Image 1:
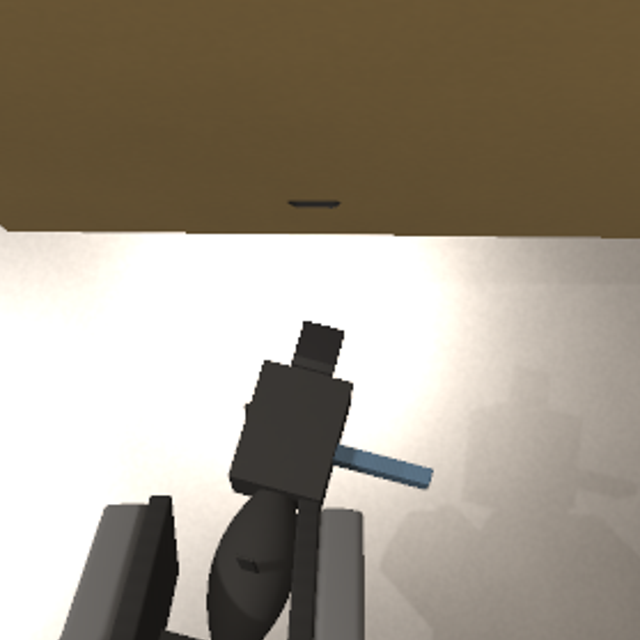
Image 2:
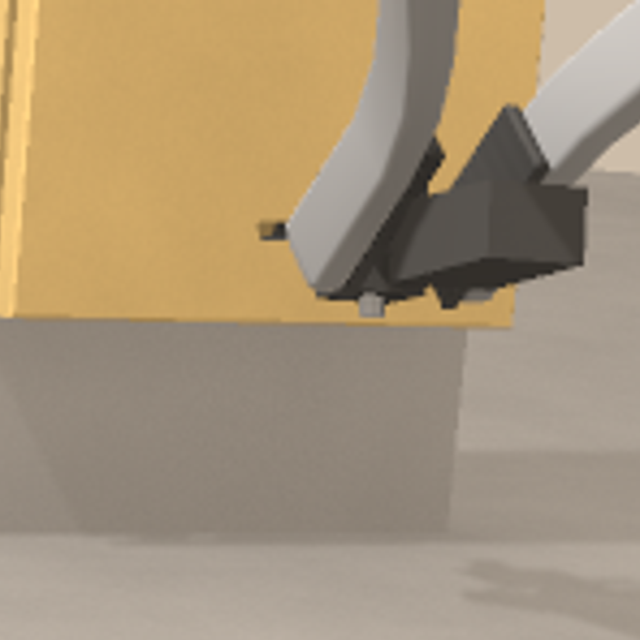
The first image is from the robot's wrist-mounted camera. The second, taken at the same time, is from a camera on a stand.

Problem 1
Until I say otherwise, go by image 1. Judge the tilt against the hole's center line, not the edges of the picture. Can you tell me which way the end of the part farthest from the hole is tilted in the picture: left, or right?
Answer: Left
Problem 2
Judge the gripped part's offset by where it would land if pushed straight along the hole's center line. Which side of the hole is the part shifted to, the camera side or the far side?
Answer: The far side, 4 mm.
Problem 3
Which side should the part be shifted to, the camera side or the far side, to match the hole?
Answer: The camera side, 4 mm.
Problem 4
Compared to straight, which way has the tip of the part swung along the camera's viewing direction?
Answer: Away from the camera
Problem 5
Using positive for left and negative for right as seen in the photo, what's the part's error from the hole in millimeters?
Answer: -1 mm
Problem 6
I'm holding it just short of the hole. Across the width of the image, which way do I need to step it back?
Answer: To the left.
